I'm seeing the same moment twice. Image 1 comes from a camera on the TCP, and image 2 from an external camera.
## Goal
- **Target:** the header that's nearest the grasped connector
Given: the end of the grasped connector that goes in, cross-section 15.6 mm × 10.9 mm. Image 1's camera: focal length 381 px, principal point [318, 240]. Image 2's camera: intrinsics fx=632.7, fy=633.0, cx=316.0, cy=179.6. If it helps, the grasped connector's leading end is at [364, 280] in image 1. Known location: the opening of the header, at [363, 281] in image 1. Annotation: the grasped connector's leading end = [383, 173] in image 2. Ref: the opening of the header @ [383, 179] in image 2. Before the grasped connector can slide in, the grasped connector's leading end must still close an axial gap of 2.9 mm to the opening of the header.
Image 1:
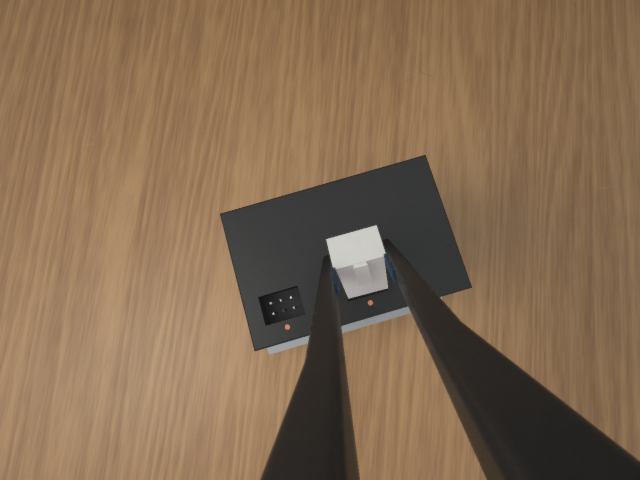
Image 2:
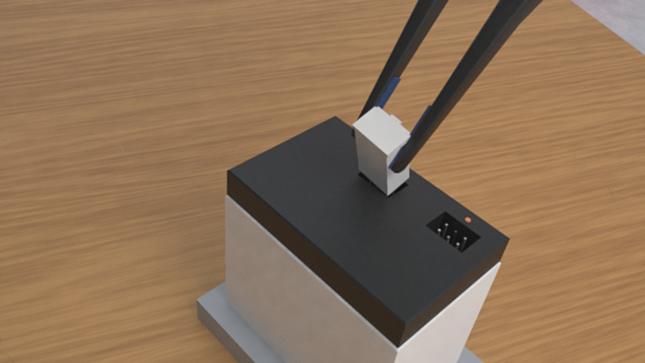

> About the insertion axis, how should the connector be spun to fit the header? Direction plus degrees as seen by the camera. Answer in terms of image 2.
CCW 2.5°
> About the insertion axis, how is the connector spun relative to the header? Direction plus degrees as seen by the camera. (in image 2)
CW 2.5°
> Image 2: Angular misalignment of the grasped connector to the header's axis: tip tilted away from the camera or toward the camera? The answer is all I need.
away
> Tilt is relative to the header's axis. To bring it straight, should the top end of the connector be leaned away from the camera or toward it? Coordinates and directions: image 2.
Lean it 20.1 degrees away from the camera.
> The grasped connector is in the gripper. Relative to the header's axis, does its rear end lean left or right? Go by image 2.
left
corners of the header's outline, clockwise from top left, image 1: [339, 273], [379, 261], [388, 290], [348, 301]
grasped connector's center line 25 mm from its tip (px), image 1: [357, 253]
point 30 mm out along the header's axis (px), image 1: [372, 277]
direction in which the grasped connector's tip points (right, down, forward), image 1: [0.21, 0.45, 0.87]
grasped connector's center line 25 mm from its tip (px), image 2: [382, 137]
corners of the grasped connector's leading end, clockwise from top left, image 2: [359, 169], [379, 152], [409, 177], [387, 195]
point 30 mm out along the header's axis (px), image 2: [397, 116]
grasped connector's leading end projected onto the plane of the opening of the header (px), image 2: [382, 179]
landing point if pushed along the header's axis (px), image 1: [364, 281]
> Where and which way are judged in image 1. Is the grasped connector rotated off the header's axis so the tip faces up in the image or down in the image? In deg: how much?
down, 18.4°
